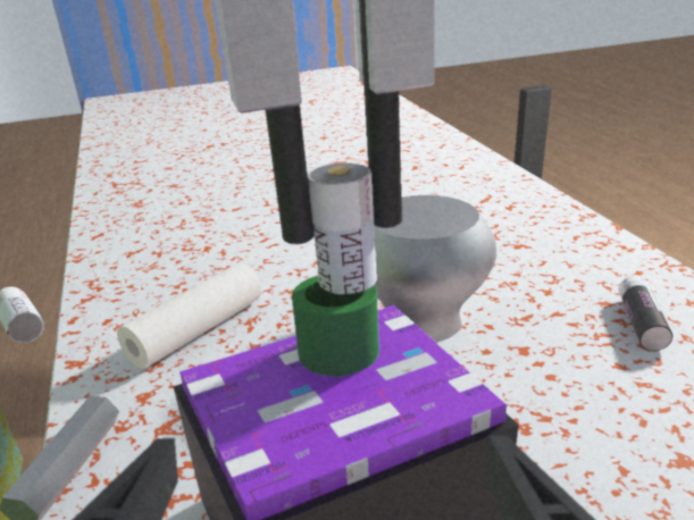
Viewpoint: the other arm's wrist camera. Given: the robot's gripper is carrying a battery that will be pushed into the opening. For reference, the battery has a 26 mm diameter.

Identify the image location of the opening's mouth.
[334, 292]

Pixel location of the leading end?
[347, 280]

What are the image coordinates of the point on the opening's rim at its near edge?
[334, 307]

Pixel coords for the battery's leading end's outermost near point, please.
[348, 294]

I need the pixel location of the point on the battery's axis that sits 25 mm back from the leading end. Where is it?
[343, 229]

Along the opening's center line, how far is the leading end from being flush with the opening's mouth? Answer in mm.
3 mm

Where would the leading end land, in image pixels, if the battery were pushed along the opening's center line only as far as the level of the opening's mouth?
[348, 286]

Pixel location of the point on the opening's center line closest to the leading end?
[333, 286]

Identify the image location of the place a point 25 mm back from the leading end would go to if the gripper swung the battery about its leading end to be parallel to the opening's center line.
[344, 228]

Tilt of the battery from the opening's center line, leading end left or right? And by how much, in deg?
1° right

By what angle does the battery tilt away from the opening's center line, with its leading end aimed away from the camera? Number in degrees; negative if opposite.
0

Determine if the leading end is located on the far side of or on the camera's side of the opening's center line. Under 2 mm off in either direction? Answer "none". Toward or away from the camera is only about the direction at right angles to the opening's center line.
far side

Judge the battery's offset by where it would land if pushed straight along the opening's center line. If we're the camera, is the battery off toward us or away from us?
away from us
